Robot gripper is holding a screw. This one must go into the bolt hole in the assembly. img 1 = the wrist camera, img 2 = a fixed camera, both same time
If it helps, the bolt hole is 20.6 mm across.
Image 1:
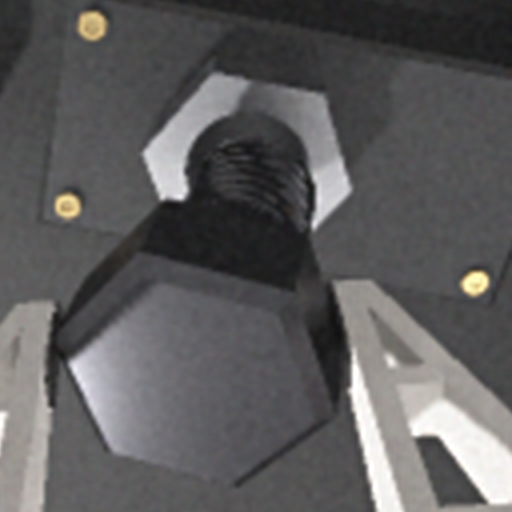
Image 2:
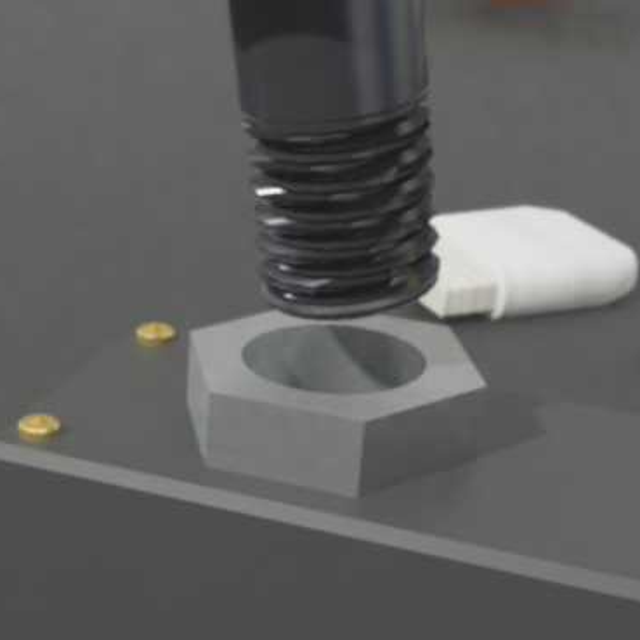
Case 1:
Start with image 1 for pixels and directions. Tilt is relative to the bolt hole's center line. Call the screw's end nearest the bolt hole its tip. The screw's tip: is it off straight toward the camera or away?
Toward, by 2.5°.

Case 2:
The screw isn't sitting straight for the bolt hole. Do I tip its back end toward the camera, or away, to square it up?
Toward

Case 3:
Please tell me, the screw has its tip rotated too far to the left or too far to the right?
Too far to the right.

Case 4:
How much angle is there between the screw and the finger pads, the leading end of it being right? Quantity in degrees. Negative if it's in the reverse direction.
13.5

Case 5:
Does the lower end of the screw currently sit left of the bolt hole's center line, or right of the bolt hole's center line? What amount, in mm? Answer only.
Right, 1.2 mm
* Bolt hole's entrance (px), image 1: (247, 172)
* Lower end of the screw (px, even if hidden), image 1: (254, 193)
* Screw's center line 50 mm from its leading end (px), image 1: (191, 381)
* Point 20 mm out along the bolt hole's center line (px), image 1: (247, 226)
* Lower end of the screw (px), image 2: (350, 288)
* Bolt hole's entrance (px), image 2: (333, 357)
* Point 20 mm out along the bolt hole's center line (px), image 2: (347, 181)
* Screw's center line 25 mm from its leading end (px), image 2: (330, 58)
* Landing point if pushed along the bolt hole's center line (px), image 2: (344, 358)
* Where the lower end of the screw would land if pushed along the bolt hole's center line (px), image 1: (254, 171)

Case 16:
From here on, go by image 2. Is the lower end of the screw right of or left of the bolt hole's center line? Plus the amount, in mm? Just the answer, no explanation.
Right, 1.2 mm

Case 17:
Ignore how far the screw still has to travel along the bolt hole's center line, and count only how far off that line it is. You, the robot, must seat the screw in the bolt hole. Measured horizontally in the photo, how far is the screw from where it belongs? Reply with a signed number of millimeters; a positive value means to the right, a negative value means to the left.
+1.2 mm
